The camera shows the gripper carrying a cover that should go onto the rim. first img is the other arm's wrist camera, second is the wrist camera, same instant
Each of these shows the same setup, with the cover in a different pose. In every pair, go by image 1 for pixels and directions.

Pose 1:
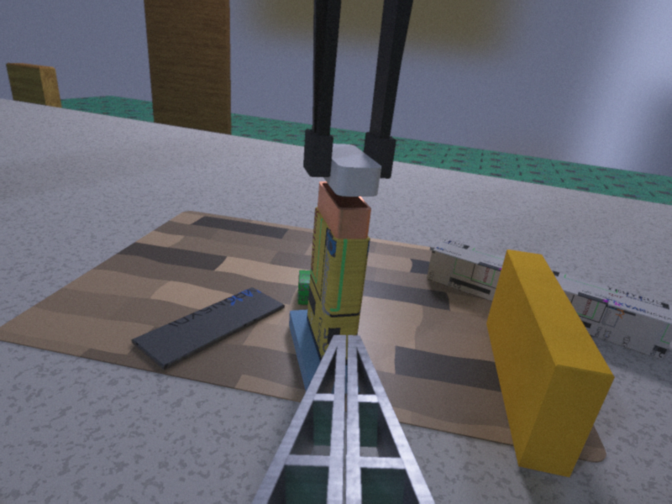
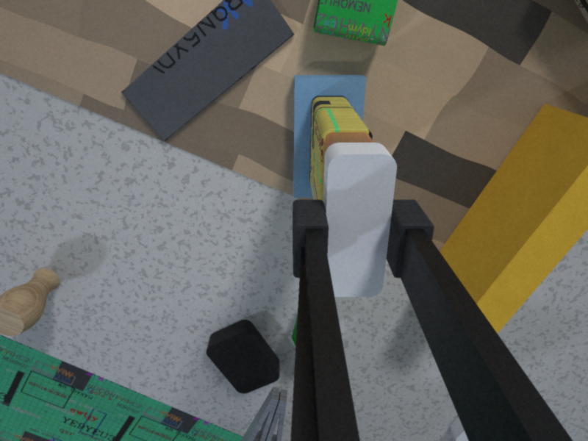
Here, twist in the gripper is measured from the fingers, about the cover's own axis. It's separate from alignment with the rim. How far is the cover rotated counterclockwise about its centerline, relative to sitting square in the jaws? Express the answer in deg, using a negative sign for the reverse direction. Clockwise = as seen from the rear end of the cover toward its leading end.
0
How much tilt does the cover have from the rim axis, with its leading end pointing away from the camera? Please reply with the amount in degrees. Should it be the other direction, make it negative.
0
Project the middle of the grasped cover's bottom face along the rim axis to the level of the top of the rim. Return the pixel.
[343, 194]

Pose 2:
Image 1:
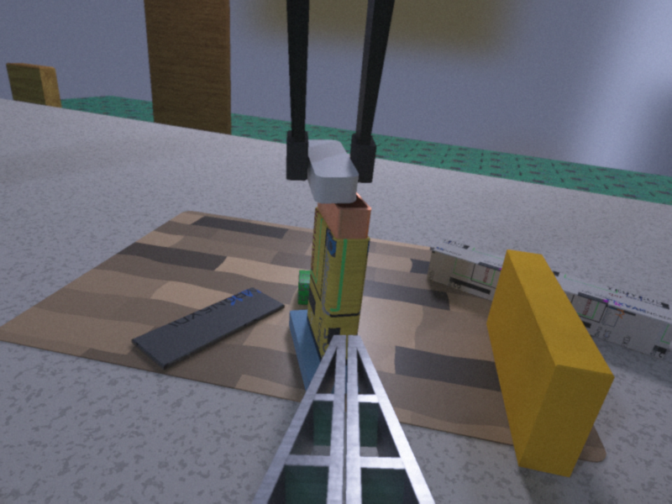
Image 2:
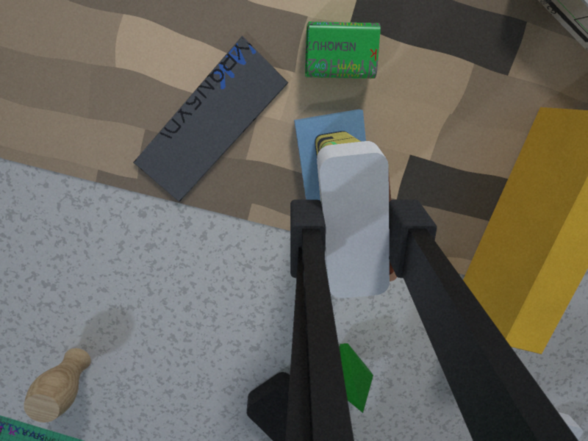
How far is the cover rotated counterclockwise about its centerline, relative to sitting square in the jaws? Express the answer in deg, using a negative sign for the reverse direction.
6
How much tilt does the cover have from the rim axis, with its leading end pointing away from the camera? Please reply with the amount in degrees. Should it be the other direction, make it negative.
8
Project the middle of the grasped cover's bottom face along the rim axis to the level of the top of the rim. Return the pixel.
[326, 190]

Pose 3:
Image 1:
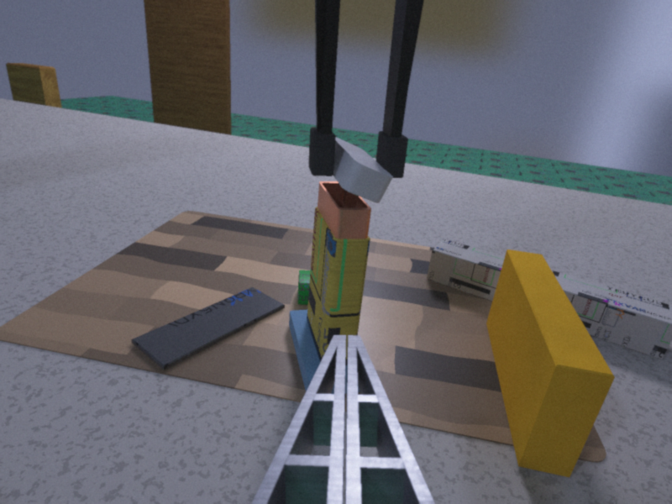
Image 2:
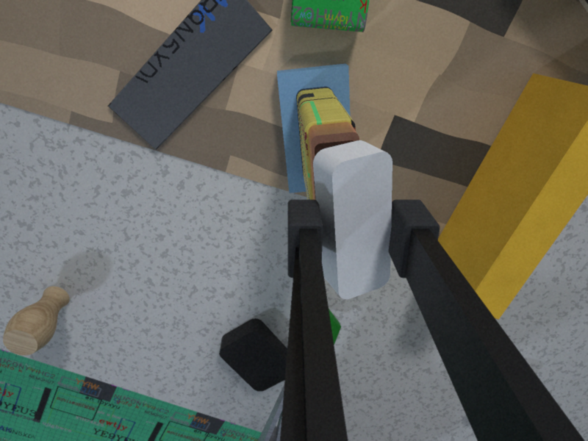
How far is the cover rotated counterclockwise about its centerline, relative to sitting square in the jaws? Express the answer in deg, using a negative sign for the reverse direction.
6
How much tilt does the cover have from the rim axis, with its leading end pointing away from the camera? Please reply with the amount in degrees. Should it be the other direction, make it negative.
-4
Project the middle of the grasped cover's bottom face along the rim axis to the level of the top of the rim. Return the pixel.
[346, 196]

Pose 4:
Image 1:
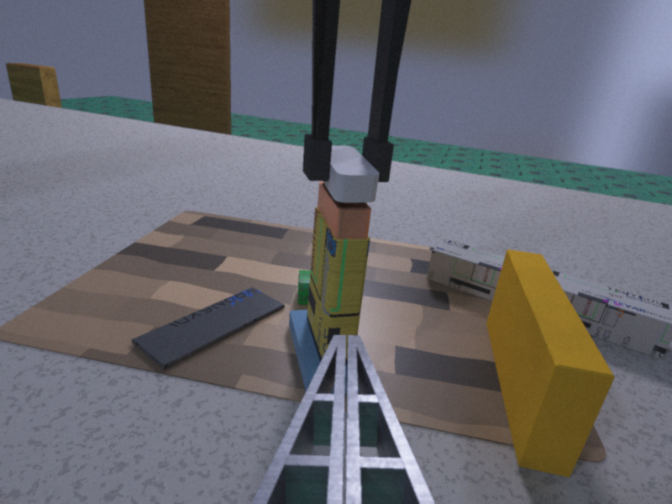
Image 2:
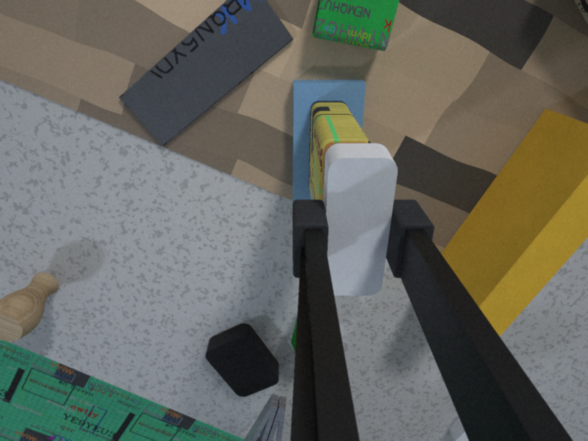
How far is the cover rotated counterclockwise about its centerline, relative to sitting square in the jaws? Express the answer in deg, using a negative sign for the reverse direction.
0
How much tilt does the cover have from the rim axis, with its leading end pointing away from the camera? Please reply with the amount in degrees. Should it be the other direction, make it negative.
3
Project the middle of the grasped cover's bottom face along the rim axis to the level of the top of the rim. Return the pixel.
[342, 192]
